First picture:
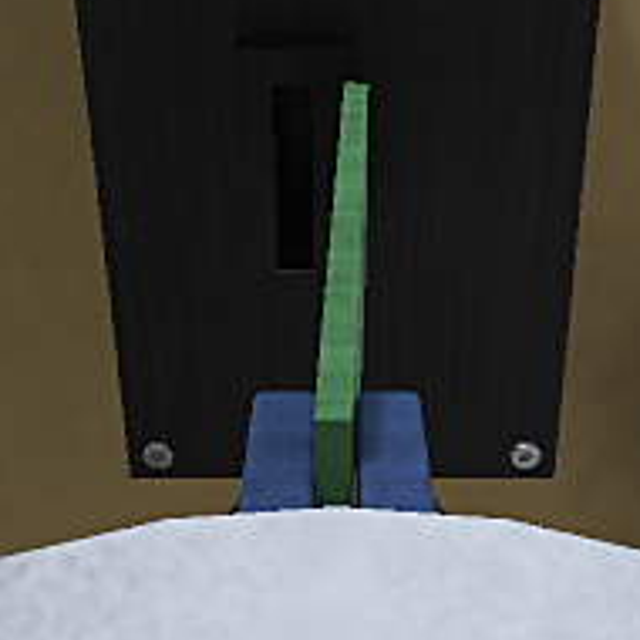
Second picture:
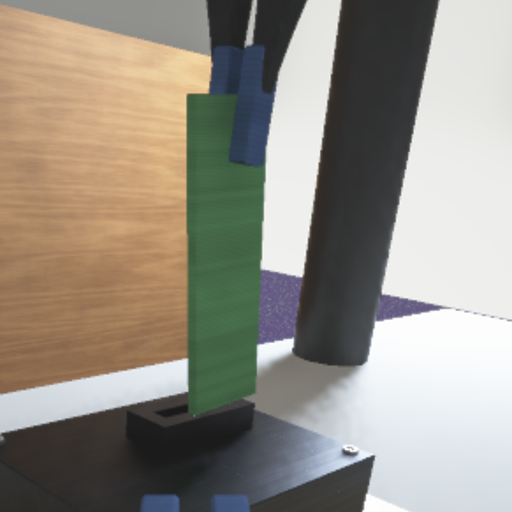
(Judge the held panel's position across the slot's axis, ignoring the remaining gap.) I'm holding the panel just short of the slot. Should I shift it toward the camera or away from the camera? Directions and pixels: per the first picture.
I should shift it away from the camera.

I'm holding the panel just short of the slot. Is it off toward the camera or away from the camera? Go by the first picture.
It's off toward the camera.

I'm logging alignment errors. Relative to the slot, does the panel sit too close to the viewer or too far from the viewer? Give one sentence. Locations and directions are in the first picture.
It sits too close to the viewer.

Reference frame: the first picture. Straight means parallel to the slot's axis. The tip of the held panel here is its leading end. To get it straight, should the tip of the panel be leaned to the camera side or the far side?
Lean it 5.4° to the far side.

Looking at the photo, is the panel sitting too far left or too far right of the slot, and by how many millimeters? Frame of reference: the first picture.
Too far right, 8.7 mm

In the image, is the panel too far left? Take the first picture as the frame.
No

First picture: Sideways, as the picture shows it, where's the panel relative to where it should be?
Too far right
